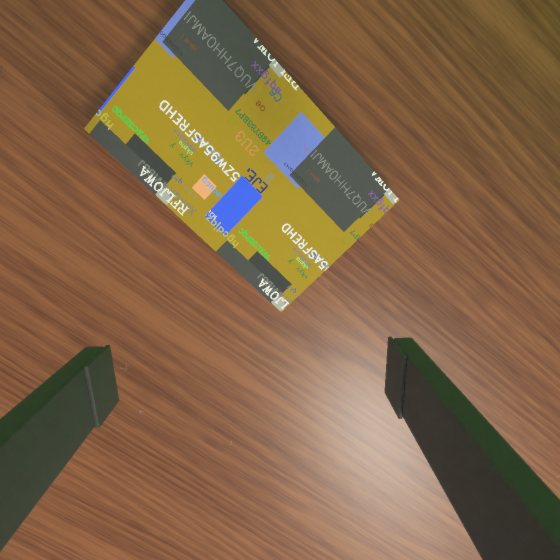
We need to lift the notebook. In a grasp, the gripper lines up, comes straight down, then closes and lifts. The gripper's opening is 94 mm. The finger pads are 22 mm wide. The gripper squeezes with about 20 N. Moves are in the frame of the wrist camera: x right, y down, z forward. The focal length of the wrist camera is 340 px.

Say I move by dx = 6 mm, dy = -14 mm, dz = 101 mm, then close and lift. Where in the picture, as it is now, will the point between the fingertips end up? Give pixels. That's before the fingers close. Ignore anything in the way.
(273, 305)

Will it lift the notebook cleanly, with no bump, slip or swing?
No
